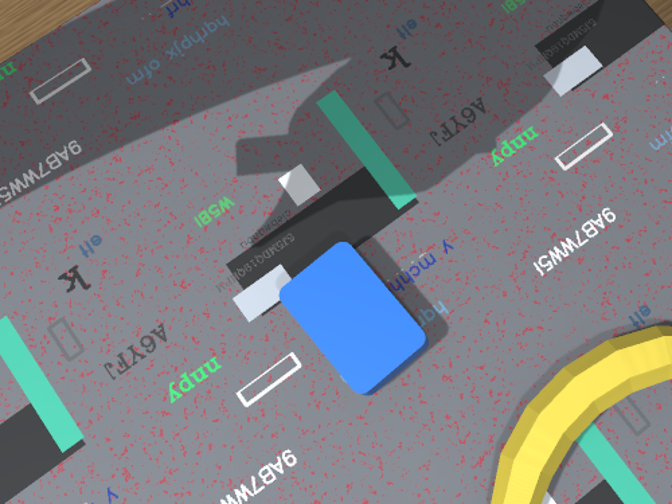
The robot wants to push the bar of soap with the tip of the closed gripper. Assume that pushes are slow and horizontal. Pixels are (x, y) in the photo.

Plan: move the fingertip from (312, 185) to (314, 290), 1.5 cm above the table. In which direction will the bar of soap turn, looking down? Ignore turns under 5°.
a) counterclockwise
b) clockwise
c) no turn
a
